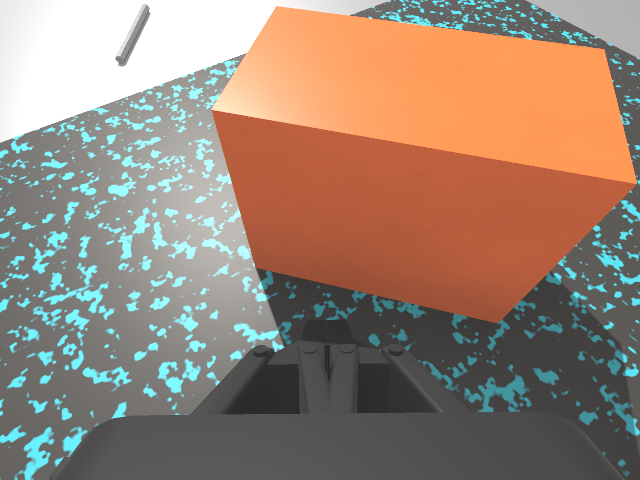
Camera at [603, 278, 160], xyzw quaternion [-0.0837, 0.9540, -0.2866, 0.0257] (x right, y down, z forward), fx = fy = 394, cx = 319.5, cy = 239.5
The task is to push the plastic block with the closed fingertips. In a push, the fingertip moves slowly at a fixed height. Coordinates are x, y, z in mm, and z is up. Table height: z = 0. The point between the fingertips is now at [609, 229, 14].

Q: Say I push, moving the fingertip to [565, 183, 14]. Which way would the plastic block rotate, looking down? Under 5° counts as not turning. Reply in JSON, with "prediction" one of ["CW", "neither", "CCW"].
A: {"prediction": "CCW"}

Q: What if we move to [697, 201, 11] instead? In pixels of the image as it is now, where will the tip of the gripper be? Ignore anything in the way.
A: [141, 249]
